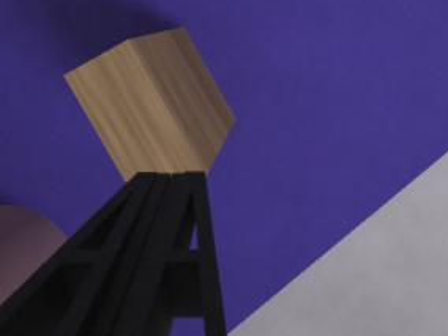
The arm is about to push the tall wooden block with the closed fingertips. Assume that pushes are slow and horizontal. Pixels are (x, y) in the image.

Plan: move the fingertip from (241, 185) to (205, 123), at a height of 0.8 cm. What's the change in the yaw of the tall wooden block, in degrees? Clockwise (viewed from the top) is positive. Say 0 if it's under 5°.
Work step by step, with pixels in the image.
In the image, it goes mostly up.
The center of mass is at (167, 101). Projected to the push's height, it's at (185, 87).
The push's line passes through the center of mass.
Pushing up, through the center of mass, slides it with almost no turn.
Answer: 0
